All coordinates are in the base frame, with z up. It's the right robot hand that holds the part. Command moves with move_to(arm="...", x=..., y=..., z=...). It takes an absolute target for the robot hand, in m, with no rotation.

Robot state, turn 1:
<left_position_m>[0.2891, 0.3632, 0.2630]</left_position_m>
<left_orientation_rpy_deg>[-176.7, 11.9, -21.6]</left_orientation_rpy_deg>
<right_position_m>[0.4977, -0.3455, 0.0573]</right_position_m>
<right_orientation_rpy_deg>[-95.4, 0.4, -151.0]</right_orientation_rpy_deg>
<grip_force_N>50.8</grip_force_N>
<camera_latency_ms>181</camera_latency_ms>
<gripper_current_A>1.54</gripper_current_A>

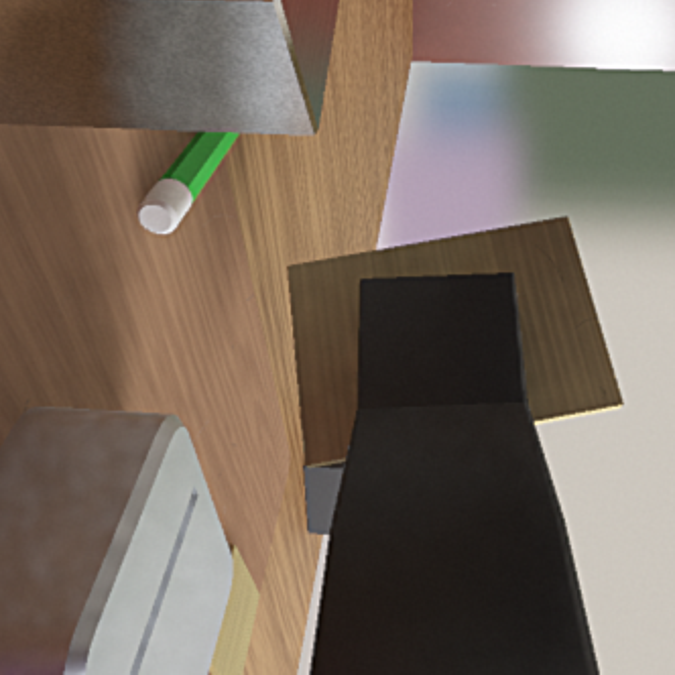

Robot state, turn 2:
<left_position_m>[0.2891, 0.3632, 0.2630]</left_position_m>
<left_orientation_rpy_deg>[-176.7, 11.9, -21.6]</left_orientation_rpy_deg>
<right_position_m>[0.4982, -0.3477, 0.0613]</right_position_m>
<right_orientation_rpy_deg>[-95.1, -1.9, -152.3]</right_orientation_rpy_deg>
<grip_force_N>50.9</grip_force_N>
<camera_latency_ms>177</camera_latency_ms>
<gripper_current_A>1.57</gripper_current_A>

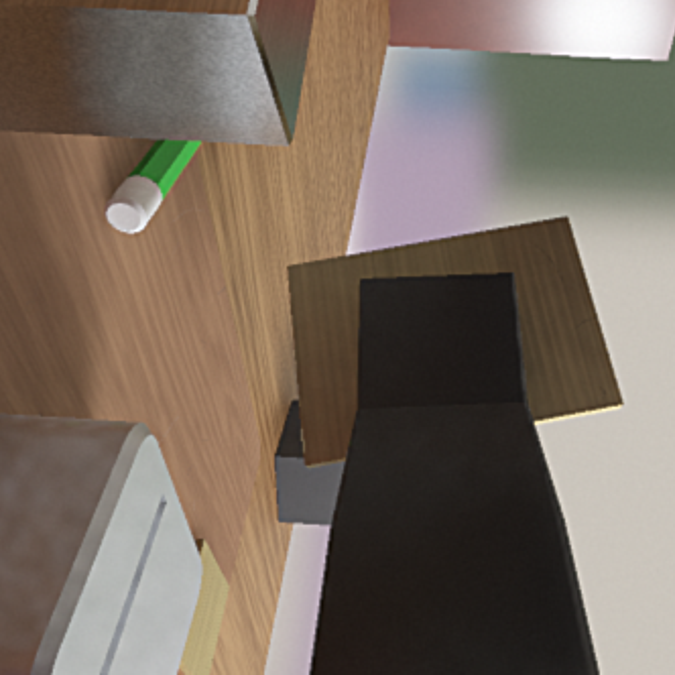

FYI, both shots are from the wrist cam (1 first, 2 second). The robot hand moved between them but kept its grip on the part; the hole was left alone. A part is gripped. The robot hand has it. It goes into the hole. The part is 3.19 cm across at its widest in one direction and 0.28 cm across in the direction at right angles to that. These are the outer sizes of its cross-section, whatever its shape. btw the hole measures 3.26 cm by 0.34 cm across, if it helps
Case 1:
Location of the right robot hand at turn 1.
[0.4977, -0.3455, 0.0573]
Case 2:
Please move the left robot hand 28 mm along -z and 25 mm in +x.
move_to(arm="left", x=0.3141, y=0.3632, z=0.2350)
